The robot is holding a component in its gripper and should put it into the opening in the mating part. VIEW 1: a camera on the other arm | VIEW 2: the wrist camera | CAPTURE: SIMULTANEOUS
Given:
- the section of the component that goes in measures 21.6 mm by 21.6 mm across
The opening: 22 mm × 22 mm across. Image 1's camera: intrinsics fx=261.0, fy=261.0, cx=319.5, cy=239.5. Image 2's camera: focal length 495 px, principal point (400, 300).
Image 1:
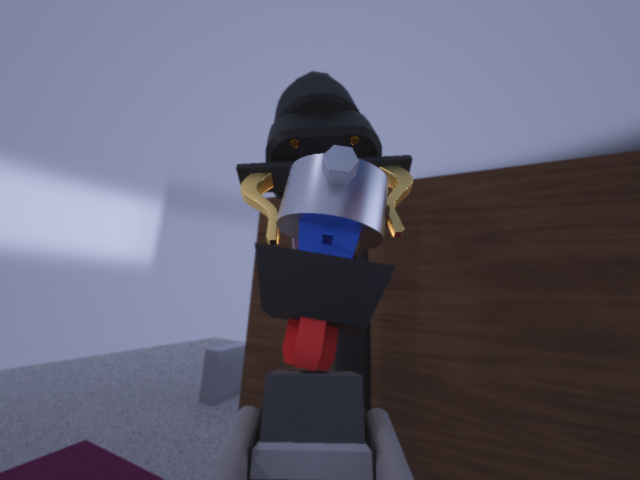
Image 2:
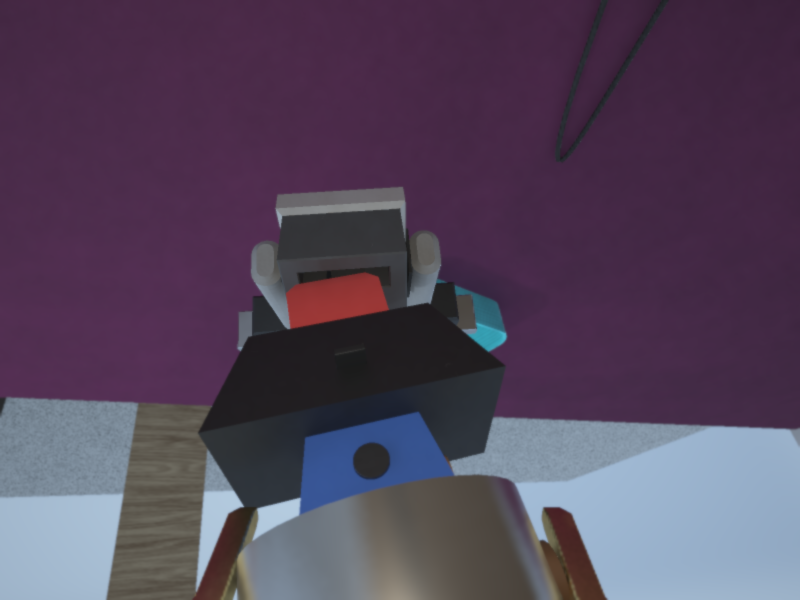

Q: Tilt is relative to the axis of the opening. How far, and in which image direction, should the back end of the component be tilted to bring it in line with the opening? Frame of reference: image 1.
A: 9° to the left
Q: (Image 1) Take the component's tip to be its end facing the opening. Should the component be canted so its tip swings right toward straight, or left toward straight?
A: Right
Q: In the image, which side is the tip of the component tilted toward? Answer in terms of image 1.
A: Left
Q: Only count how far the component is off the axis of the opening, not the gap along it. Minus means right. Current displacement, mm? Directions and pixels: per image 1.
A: 3.2 mm
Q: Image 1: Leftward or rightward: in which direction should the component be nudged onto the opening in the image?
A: Rightward
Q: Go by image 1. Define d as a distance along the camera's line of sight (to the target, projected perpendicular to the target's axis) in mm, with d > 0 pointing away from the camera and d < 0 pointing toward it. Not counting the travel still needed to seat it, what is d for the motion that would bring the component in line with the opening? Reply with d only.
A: -1.7
